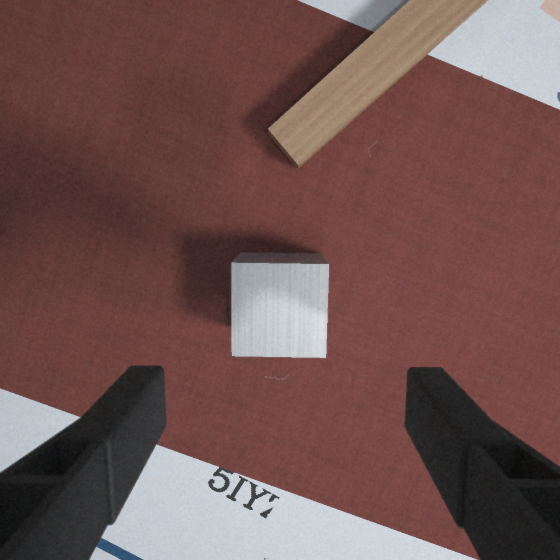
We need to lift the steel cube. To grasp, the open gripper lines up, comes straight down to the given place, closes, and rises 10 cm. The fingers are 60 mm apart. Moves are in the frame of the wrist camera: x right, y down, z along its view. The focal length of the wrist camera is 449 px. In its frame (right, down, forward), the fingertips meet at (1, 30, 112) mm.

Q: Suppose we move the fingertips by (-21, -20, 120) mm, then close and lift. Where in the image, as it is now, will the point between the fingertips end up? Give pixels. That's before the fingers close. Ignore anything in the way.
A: (241, 298)

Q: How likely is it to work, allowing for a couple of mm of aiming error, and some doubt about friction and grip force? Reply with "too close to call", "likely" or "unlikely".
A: unlikely

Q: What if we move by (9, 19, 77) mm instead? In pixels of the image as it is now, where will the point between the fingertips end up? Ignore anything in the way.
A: (304, 394)

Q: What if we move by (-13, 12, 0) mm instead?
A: (231, 447)
